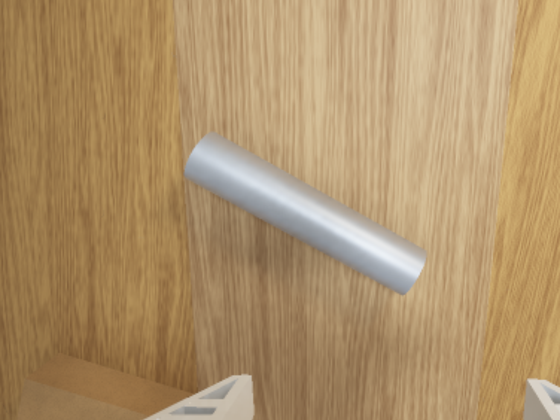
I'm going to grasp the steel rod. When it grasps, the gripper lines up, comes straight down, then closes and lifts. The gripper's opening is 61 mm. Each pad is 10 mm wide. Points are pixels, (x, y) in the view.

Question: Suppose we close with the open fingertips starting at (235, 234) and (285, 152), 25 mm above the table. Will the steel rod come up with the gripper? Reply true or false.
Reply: false
